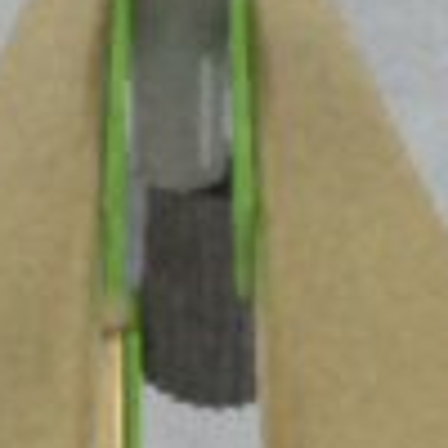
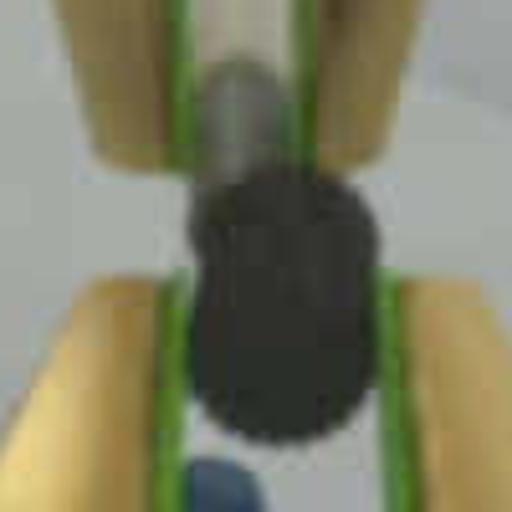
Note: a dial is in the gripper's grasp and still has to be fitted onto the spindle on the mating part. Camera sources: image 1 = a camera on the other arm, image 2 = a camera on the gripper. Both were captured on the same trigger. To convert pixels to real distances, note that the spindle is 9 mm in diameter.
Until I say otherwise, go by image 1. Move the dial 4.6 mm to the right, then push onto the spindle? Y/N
No. That move goes the wrong way. Tilt the dial's back end 3 degrees to the right, pivoting on its leading end. Shift the dial 4.6 mm to the left. Then push it straight on.
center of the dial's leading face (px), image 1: (227, 174)
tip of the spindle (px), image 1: (178, 166)
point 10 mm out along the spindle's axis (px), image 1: (178, 259)
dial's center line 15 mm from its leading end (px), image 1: (218, 309)
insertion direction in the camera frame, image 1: [0.01, -0.91, -0.42]
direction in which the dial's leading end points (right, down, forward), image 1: [0.06, -0.90, -0.43]
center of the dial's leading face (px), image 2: (291, 238)
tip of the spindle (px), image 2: (237, 233)
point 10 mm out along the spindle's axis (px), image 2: (235, 288)
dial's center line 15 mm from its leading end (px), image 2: (282, 326)
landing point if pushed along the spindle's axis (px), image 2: (291, 234)
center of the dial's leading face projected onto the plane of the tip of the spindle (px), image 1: (227, 166)

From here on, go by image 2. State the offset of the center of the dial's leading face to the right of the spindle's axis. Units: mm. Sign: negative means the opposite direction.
4.6

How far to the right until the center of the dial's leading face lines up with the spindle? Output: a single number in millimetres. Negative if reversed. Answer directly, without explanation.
-4.6
